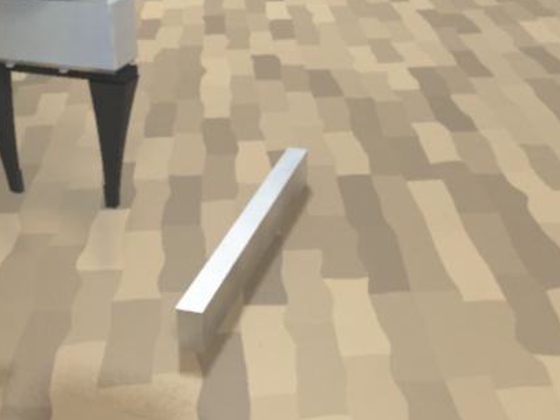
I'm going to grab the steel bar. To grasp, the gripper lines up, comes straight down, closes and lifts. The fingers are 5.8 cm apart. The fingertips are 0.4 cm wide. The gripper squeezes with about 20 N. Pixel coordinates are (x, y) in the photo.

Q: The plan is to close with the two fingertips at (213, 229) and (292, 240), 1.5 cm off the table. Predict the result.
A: It's held firmly, and lifts cleanly.
